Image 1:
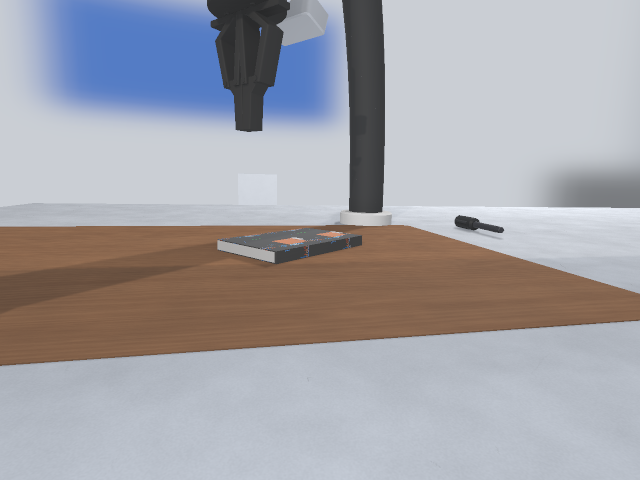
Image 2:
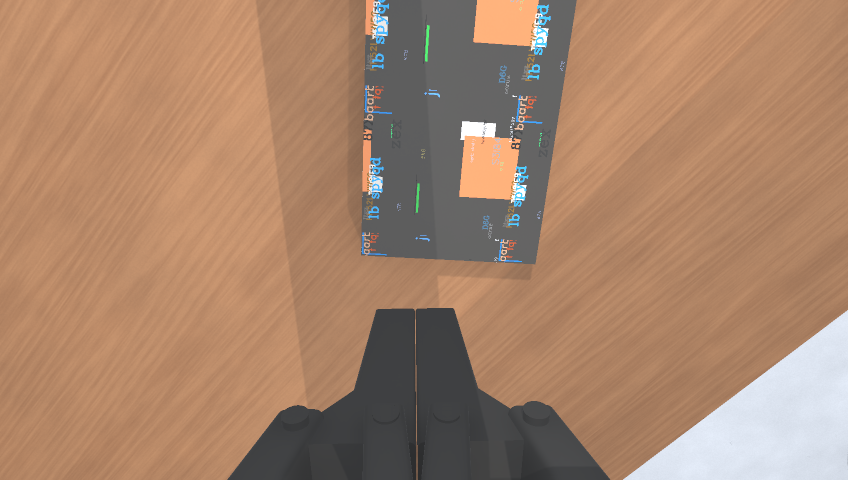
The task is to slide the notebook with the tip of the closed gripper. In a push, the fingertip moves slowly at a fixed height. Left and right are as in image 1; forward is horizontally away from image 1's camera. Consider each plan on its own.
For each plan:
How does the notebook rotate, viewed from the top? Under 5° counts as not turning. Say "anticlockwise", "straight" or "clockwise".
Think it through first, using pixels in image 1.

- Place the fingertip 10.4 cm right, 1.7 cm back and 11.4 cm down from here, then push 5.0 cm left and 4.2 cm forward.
Center of mass: (294, 242)
Path: (353, 252) to (304, 243)
Looking along the push, its line passes 0.8 cm right of the center of mass.
Pushing on the right turns it counterclockwise.
Answer: anticlockwise

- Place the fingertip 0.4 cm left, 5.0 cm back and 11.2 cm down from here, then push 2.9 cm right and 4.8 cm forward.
Center of mass: (294, 242)
Path: (234, 254) to (274, 245)
Looking along the push, its line passes 0.3 cm left of the center of mass.
That leaves almost no lever to turn it.
Answer: straight

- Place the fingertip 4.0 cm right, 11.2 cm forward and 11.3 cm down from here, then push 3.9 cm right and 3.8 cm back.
Center of mass: (294, 242)
Path: (296, 230) to (326, 235)
Looking along the push, its line passes 6.2 cm left of the center of mass.
Pushing on the left turns it clockwise.
Answer: clockwise

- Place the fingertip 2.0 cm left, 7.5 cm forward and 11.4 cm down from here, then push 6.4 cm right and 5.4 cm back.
Center of mass: (294, 242)
Path: (245, 234) to (295, 243)
The line of the push goes through the center of mass.
That leaves almost no lever to turn it.
Answer: straight

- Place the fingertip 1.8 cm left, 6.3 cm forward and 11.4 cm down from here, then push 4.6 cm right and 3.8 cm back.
Center of mass: (294, 242)
Path: (244, 236) to (279, 242)
Looking along the push, its line passes 0.9 cm right of the center of mass.
Pushing on the right turns it counterclockwise.
Answer: anticlockwise

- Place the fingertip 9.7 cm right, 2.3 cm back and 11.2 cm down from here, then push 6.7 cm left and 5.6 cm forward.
Center of mass: (294, 242)
Path: (347, 251) to (283, 240)
Looking along the push, its line passes 0.1 cm left of the center of mass.
That leaves almost no lever to turn it.
Answer: straight

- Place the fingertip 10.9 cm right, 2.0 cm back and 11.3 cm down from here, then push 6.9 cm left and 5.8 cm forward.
Center of mass: (294, 242)
Path: (359, 251) to (292, 240)
Looking along the push, its line passes 1.0 cm right of the center of mass.
Pushing on the right turns it counterclockwise.
Answer: anticlockwise

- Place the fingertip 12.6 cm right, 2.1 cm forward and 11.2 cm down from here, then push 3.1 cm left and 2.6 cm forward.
Center of mass: (294, 242)
Path: (371, 243) to (341, 238)
Looking along the push, its line passes 5.2 cm right of the center of mass.
Pushing on the right turns it counterclockwise.
Answer: anticlockwise
